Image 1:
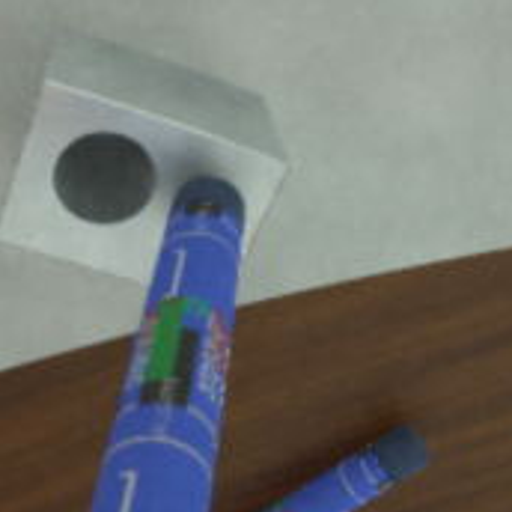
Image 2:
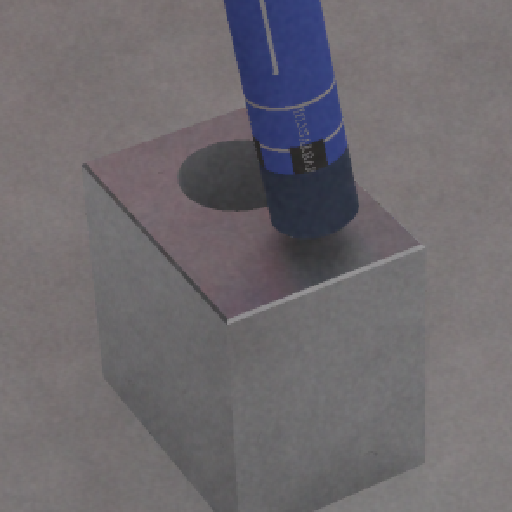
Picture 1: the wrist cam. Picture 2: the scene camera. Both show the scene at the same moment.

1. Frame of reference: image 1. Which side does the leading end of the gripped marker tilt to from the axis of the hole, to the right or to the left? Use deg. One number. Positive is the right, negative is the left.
9
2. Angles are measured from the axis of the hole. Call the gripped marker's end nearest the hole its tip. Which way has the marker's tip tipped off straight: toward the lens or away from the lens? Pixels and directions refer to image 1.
Toward the lens, by 2°.
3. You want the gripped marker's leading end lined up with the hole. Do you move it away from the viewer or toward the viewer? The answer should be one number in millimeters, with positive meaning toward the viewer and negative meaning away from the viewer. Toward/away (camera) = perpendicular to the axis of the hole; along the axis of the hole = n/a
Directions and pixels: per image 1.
5.4
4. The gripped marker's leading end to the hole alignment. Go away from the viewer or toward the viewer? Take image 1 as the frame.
toward
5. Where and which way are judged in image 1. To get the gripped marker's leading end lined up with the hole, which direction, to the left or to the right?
left
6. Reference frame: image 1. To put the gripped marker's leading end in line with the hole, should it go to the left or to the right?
left
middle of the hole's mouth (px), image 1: [104, 179]
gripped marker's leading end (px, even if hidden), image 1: [209, 206]
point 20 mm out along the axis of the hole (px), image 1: [101, 223]
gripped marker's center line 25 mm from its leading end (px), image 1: [196, 273]
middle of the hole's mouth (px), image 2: [238, 174]
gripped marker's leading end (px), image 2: [315, 217]
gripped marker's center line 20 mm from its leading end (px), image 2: [292, 103]
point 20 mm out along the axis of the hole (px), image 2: [232, 67]
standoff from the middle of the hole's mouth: 3.0 mm
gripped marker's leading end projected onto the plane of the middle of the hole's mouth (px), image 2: [316, 232]
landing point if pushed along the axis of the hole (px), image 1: [208, 200]
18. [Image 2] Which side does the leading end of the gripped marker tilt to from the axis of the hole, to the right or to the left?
right
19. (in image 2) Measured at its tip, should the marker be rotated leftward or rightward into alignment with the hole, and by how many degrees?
Leftward, 8°
